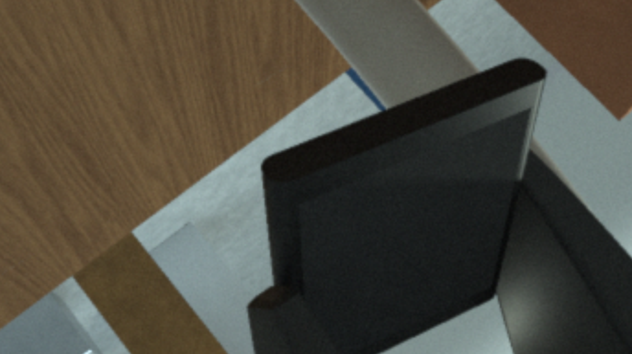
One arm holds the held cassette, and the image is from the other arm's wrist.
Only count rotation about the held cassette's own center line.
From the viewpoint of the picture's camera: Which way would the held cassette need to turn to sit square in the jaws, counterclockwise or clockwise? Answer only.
counterclockwise

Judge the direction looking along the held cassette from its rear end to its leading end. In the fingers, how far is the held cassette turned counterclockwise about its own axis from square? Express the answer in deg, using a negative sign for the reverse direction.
13

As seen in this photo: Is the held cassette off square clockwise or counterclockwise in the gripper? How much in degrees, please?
clockwise, 13 deg

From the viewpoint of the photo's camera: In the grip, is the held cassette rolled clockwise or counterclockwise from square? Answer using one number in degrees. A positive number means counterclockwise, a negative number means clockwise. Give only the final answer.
-13

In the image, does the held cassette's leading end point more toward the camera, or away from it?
toward
